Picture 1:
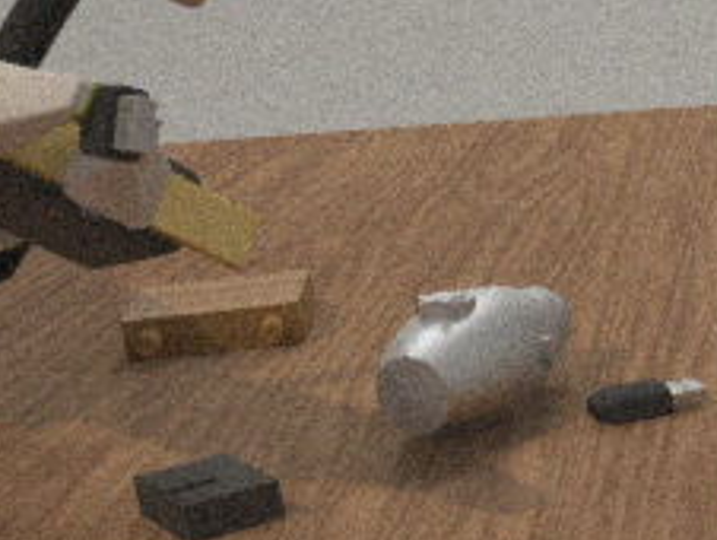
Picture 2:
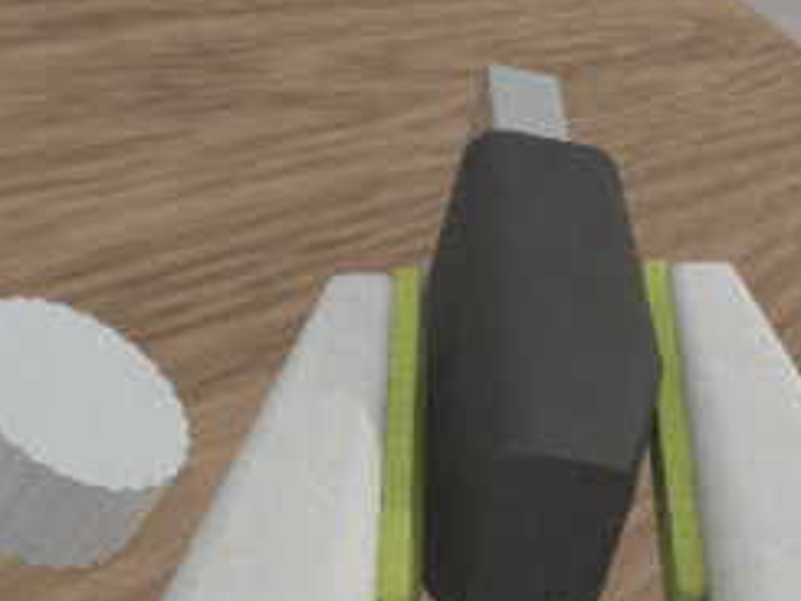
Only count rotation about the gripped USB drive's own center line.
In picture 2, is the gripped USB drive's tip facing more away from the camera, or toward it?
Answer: away
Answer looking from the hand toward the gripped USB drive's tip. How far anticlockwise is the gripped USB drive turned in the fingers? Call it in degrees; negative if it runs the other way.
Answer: -16
